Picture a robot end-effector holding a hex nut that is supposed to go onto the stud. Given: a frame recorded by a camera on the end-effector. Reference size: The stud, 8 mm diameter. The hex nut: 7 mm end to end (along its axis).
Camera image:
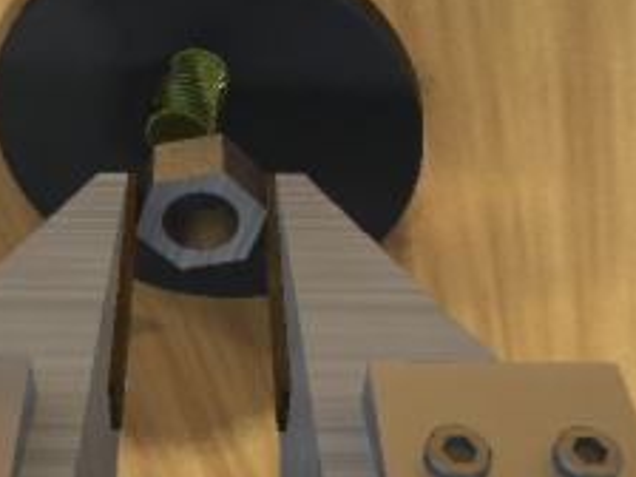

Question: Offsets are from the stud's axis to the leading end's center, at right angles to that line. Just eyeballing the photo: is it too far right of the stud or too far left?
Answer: It's too far right.
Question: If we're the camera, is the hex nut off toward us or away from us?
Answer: away from us
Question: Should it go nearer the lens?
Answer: Yes
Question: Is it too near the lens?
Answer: No
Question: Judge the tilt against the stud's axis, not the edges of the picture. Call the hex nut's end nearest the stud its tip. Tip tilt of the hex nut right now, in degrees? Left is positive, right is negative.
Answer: +9°
